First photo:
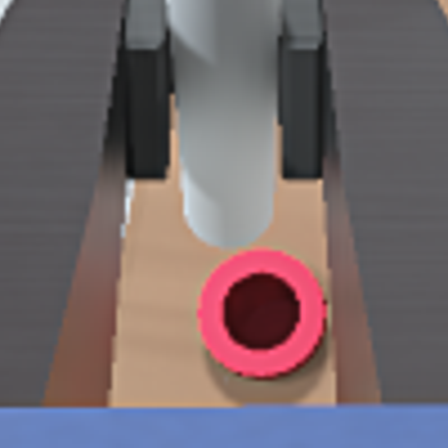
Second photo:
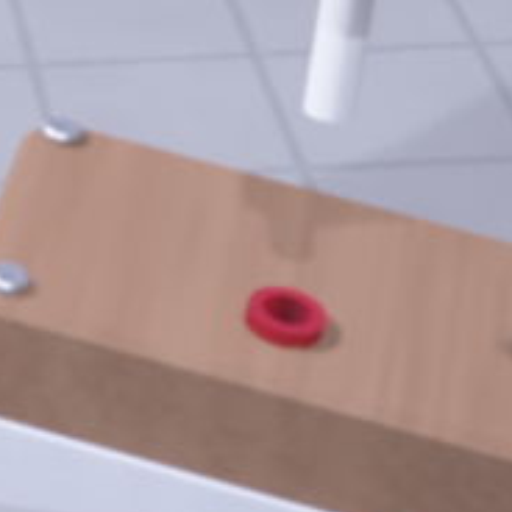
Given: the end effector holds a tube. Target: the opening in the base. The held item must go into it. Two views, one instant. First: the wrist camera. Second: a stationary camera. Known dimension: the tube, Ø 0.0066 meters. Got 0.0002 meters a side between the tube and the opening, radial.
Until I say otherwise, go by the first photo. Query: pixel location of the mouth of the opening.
(260, 311)

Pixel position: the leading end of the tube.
(228, 205)

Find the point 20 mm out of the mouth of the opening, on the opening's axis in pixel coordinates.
(225, 263)

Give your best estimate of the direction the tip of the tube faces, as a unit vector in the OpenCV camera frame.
[0.01, 0.41, 0.91]

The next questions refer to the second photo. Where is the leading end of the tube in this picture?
(329, 111)

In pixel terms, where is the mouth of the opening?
(287, 309)

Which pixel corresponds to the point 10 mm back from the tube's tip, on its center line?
(341, 40)

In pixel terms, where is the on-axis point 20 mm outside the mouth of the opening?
(324, 189)

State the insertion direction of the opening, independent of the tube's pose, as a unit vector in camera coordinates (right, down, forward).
[-0.12, 0.81, 0.57]

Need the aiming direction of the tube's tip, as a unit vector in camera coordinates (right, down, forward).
[-0.05, 0.90, 0.44]

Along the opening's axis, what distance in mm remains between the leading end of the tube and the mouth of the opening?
30.6 mm

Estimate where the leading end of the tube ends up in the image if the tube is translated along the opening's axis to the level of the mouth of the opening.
(272, 299)

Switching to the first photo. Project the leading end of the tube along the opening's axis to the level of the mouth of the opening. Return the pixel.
(282, 287)

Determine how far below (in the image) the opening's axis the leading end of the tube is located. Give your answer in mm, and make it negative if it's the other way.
-2.0

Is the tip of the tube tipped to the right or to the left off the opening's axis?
left

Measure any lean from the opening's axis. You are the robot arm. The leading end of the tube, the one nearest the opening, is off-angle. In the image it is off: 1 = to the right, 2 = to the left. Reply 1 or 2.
2

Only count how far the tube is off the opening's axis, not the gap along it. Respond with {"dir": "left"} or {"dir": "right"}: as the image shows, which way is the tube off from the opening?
{"dir": "right"}

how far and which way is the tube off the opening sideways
1.9 mm right

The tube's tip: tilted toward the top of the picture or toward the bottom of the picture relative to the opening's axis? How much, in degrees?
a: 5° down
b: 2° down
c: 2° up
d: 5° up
a

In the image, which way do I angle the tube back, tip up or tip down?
Tip up

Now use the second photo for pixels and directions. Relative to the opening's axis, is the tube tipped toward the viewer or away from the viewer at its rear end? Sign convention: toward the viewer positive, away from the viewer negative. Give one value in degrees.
-7
